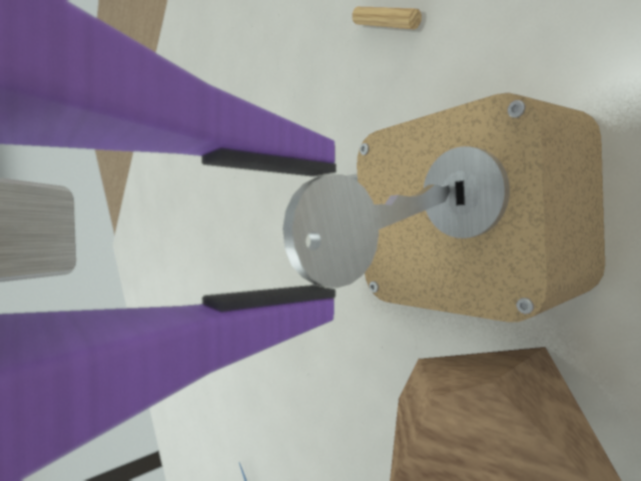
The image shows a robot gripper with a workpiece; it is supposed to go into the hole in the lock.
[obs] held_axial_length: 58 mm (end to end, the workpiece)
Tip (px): (445, 188)
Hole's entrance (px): (460, 193)
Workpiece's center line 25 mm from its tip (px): (390, 209)
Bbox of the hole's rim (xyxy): [454, 180, 465, 205]
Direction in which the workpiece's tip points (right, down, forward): [0.75, -0.30, 0.58]
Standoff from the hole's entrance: 2 mm
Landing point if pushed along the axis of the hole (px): (449, 188)
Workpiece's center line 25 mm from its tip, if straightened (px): (387, 190)
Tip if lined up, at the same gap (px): (455, 193)
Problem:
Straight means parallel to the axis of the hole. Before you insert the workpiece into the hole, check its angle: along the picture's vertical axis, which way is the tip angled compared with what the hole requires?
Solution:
Up
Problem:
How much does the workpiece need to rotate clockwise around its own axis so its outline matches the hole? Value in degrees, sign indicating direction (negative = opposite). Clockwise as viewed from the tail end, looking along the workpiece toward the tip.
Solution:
-1
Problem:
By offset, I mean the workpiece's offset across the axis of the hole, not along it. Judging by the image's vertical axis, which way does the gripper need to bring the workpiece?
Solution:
Down
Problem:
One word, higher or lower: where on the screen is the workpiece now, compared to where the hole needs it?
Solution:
higher
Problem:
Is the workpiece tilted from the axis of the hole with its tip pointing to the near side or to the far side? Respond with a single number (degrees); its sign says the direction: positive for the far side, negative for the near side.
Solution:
1
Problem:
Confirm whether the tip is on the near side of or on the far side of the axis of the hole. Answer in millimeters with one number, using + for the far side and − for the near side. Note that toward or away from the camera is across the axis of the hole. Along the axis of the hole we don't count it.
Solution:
3
